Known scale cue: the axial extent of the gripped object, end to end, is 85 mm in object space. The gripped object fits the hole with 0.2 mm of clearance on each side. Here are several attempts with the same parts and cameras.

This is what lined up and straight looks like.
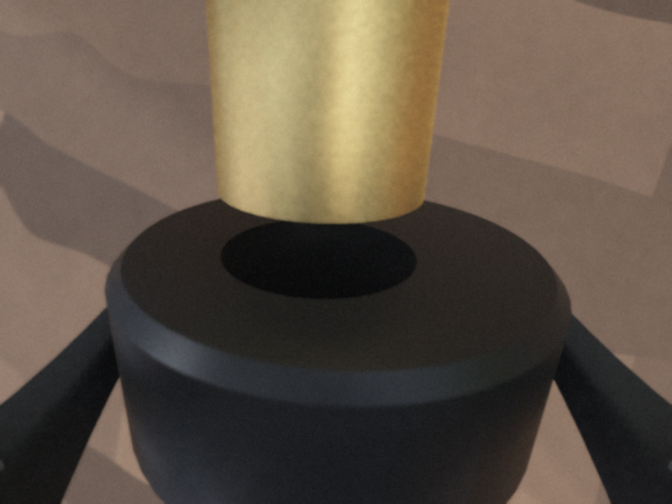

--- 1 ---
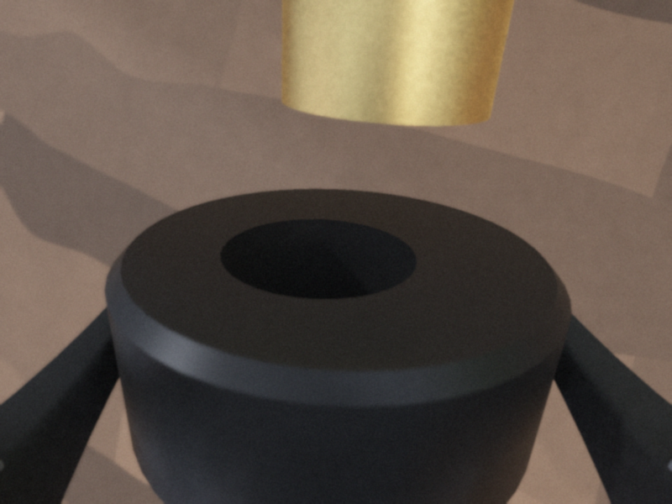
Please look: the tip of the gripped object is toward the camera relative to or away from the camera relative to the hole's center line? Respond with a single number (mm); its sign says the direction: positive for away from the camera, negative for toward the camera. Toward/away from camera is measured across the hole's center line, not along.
5
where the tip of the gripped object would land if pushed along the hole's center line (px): (372, 243)
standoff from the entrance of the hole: 22 mm

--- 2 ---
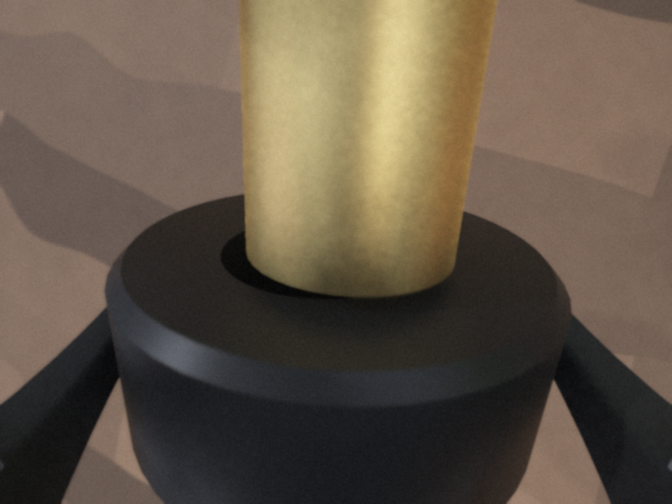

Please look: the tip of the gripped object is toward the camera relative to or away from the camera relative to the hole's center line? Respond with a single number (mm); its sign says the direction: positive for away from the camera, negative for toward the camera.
-4
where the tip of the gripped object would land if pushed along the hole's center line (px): (349, 263)
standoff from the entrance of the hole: 2 mm

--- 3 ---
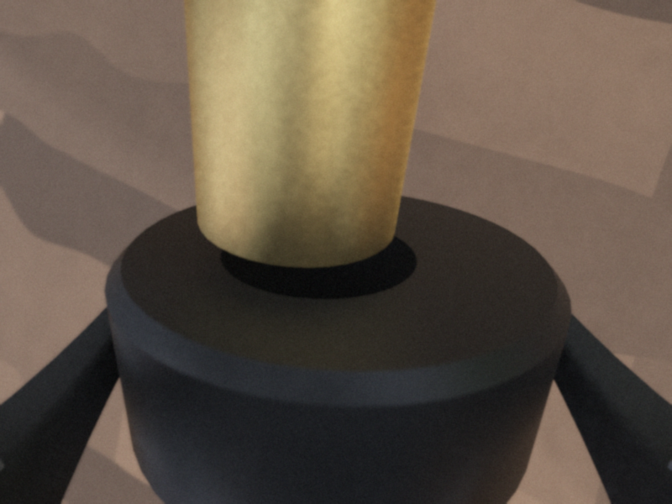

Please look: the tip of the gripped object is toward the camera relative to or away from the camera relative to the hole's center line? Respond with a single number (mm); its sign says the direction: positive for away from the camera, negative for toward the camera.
1
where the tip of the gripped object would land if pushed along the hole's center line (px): (298, 247)
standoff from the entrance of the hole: 5 mm
